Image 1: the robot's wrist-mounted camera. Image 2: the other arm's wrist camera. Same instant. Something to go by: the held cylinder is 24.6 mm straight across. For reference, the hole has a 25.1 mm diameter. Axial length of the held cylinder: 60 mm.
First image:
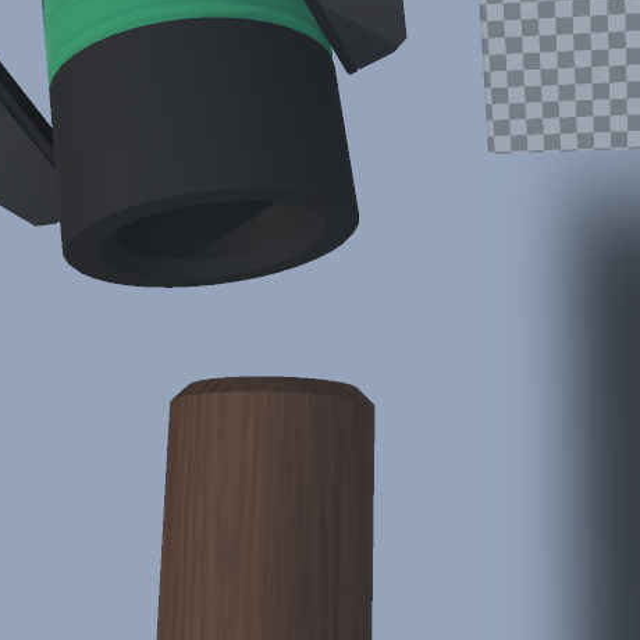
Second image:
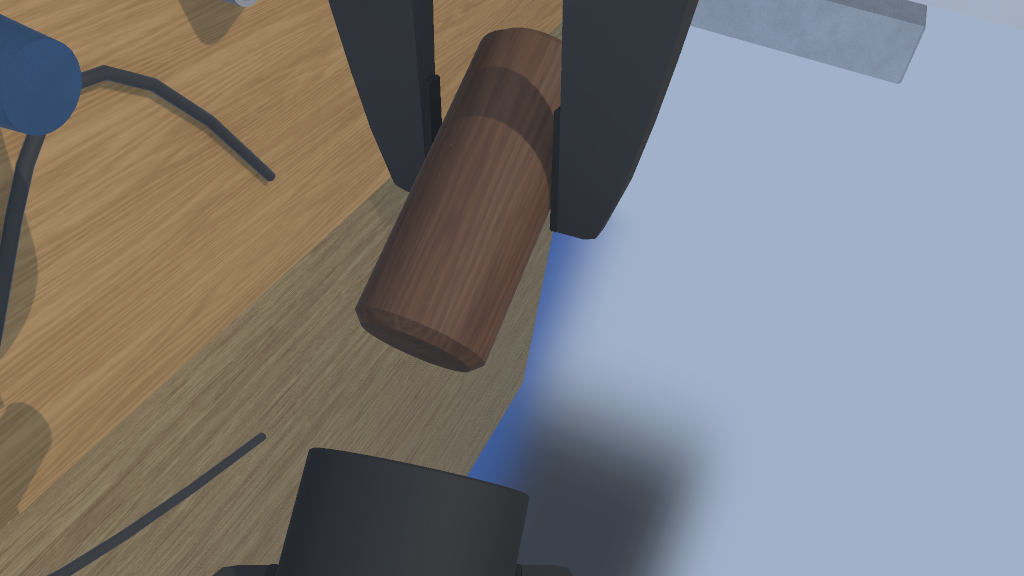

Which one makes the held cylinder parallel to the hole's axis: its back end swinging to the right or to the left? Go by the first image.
Right
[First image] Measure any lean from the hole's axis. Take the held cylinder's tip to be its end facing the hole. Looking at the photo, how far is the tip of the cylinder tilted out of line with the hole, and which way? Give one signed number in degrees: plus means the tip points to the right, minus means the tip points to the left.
9°
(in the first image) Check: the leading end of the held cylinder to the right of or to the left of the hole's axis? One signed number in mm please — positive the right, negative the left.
+4.9
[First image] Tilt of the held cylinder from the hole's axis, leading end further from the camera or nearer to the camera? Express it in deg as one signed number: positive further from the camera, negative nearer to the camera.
-4
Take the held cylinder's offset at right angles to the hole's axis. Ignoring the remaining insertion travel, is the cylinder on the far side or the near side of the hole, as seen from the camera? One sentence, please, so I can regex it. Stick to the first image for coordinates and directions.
It is on the near side.
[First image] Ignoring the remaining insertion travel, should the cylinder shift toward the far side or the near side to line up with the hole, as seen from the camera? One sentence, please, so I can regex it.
It should shift toward the far side.
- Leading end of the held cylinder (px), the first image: (273, 388)
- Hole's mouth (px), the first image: (214, 242)
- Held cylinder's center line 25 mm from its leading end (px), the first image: (266, 603)
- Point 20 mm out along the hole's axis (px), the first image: (233, 395)
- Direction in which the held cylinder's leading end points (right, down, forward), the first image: [0.01, -0.97, 0.25]
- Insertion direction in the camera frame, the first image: [-0.16, -0.94, 0.30]
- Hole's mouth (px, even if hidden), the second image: (420, 472)
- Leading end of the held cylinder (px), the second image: (415, 347)
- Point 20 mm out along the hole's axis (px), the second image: (446, 358)
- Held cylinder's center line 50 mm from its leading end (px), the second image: (522, 107)
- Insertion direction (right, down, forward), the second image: [-0.20, 0.94, -0.27]
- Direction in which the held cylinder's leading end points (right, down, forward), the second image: [-0.37, 0.89, -0.26]
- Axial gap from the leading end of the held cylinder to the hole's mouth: 20.5 mm
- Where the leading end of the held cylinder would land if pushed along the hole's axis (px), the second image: (387, 465)
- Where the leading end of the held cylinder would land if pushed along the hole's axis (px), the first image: (252, 230)
